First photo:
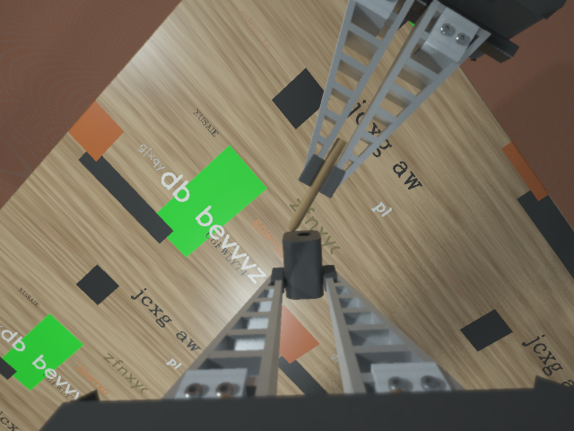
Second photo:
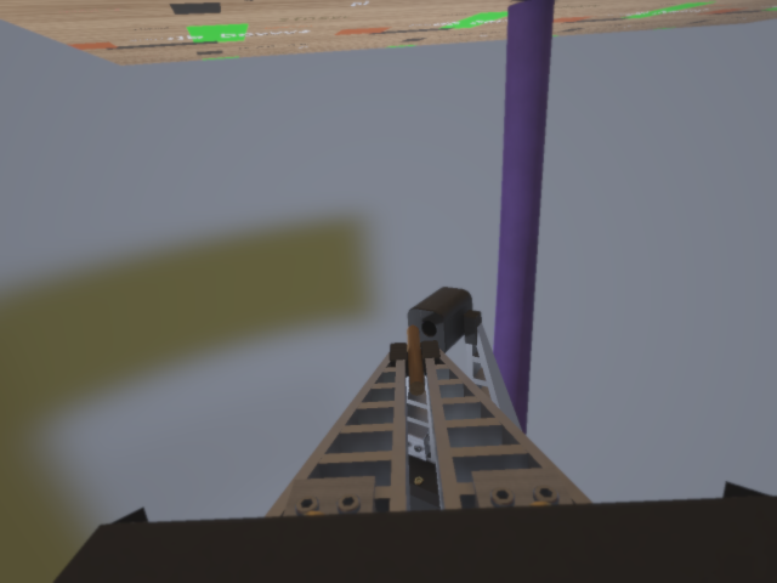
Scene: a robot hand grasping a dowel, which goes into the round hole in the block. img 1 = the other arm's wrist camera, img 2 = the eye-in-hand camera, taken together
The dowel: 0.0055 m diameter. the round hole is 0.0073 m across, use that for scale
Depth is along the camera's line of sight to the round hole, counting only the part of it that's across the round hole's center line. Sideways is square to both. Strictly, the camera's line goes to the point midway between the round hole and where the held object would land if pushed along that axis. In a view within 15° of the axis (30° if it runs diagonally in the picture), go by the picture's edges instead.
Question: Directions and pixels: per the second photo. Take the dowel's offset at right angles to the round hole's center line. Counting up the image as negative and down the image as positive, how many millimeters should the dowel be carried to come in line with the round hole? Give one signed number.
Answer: +4.8 mm

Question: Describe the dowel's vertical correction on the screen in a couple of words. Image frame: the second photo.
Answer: Move it down

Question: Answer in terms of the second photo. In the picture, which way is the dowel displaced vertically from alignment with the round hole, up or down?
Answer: Up

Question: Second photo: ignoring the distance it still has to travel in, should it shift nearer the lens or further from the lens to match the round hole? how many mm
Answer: nearer the lens, 5.2 mm

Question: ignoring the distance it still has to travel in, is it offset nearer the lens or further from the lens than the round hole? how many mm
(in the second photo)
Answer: further from the lens, 5.2 mm

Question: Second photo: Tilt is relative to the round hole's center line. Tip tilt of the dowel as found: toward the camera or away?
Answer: As found, the tip is tilted 27° away from the camera.

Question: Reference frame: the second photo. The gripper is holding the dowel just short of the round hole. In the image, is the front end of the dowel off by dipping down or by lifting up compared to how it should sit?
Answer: up

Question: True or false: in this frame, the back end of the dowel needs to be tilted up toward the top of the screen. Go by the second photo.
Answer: True
